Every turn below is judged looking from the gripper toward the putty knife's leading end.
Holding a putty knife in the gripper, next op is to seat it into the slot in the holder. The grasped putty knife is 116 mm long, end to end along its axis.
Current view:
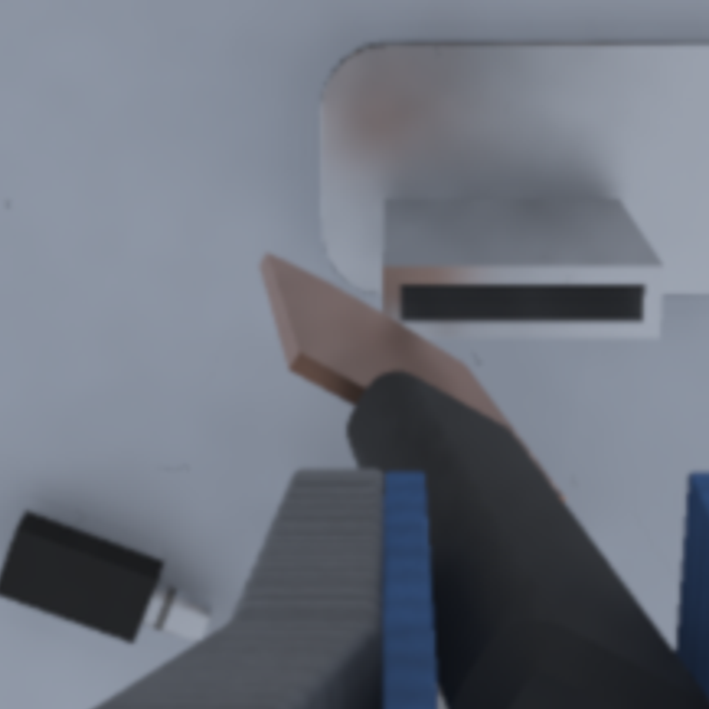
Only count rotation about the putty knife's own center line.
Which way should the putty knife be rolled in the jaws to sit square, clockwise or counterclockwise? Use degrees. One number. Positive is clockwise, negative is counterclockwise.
-31
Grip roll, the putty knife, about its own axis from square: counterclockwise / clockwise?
Clockwise
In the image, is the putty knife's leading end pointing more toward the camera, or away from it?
Away
